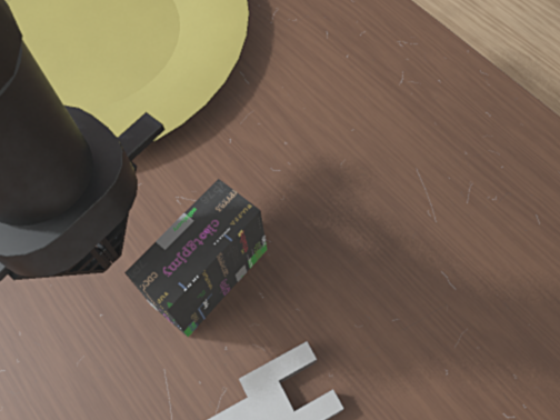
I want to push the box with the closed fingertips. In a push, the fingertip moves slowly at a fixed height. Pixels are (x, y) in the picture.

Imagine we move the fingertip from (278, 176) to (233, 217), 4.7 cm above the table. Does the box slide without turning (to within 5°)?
Yes.
